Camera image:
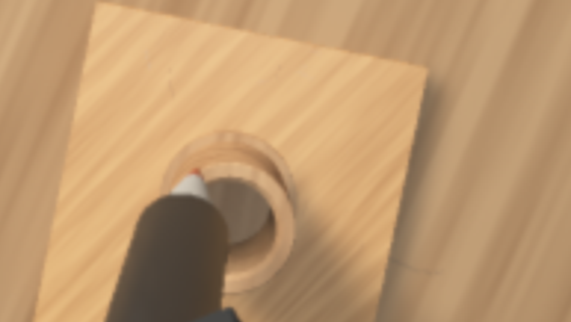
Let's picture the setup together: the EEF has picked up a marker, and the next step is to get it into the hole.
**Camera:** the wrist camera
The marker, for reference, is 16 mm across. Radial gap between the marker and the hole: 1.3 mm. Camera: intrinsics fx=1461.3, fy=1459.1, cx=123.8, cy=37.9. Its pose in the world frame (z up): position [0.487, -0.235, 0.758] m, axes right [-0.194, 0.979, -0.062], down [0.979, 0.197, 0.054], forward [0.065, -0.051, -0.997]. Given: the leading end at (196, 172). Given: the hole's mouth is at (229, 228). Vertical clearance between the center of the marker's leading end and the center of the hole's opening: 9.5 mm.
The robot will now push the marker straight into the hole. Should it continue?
No. Tilt the marker's rear end 3 degrees right and 9 degrees toward the top of the picture, pivoting on its leading end. Move the marker 6.3 mm right and 12.5 mm toward the bottom of the picture. Then push it straight in.
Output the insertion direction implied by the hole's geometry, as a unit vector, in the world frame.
[0.00, 0.00, -1.00]
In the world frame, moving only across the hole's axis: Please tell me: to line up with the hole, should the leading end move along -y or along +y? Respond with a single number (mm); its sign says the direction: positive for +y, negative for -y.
8.6
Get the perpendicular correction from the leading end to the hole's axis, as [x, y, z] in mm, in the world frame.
[11.0, 8.6, 0.0]
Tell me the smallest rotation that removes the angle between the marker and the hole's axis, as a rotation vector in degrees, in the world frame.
[-1, -9, 0]
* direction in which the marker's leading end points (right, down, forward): [0.12, -0.21, 0.97]
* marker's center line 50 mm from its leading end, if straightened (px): (192, 218)
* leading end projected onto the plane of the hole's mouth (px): (197, 165)
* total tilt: 9 degrees
